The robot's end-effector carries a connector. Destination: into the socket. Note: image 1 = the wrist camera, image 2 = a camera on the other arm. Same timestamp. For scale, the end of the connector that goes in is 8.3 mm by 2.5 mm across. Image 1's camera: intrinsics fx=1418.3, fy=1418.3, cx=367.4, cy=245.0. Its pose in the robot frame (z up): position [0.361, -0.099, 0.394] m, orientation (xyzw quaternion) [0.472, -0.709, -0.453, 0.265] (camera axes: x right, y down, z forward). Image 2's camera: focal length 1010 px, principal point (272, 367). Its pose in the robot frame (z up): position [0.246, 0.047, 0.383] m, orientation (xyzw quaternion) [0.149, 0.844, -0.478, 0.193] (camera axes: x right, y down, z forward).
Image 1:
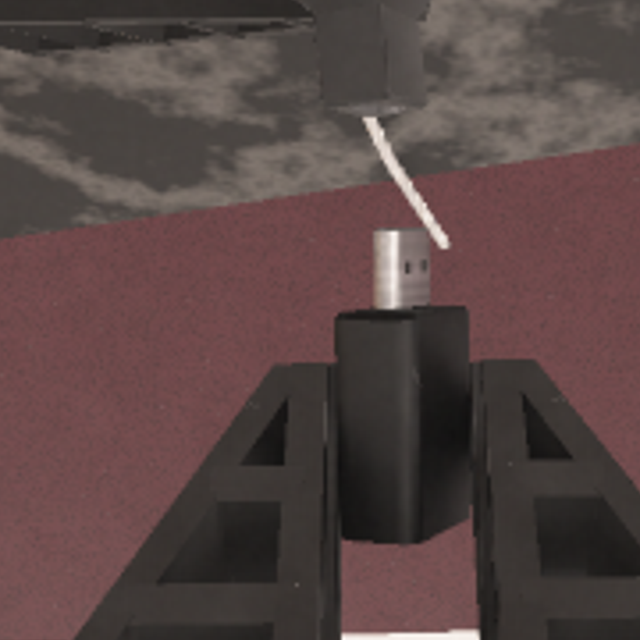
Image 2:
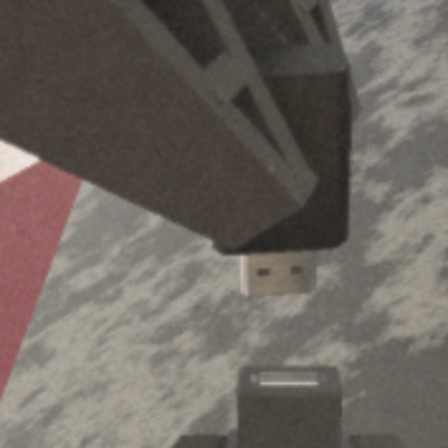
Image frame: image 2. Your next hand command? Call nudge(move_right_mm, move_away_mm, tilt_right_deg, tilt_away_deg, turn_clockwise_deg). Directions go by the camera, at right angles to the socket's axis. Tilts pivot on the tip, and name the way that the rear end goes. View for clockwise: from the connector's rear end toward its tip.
nudge(1.1, -1.2, 1, 6, 6)
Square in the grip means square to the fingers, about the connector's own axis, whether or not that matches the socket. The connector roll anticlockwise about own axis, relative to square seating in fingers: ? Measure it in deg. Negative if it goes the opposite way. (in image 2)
+23
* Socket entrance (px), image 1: (378, 109)
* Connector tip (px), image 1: (401, 228)
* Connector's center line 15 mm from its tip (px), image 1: (405, 401)
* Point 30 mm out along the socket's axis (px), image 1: (418, 449)
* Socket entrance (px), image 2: (288, 378)
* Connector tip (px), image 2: (279, 290)
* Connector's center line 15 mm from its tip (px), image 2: (276, 166)
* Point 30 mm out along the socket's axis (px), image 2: (288, 122)
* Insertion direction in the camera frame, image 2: [0.01, 0.85, 0.53]
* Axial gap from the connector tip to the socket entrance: 10.7 mm
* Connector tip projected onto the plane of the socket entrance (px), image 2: (279, 372)
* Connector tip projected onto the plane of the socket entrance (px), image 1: (387, 106)
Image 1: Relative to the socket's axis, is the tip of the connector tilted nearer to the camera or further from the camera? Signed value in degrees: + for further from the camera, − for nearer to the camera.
-1
